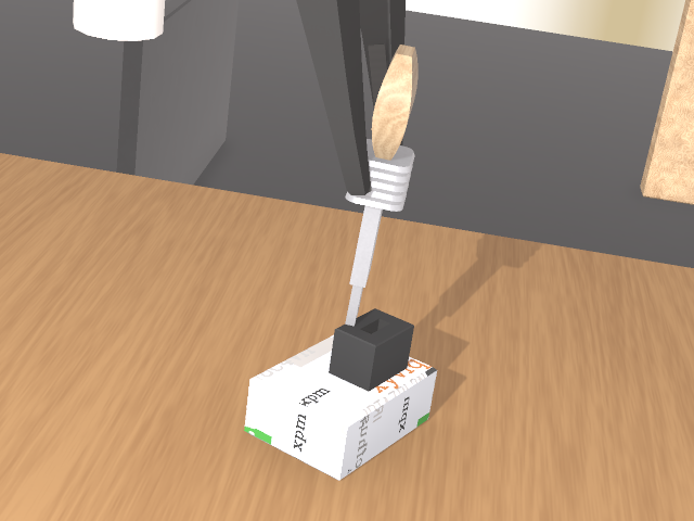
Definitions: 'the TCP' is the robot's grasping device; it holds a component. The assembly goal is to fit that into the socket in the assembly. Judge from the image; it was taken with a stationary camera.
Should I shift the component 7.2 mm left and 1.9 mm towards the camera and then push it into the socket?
No. That move goes the wrong way. Swing the component's tail end 3 degrees left, pivoting on its bottom. Turn it 28 degrees clockwise, as seen from its tail end. Move the component 7.2 mm right and 1.9 mm towards the camera. Then guide it straight in.
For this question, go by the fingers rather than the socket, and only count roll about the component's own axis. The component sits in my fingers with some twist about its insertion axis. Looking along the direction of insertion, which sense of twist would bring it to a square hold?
Clockwise
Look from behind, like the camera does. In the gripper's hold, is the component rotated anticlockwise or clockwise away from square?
It's rotated anticlockwise by 13 degrees.
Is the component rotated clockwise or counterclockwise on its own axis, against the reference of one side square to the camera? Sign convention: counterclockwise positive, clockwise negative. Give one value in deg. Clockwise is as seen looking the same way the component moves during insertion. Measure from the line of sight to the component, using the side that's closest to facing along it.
-2
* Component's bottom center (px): (351, 319)
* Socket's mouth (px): (375, 326)
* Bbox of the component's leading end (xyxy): [345, 311, 357, 326]
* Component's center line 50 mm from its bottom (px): (383, 160)
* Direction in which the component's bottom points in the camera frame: [-0.17, 0.90, 0.40]
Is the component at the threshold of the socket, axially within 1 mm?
Yes
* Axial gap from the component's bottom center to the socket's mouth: 0.2 mm
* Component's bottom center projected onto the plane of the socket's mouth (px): (351, 319)
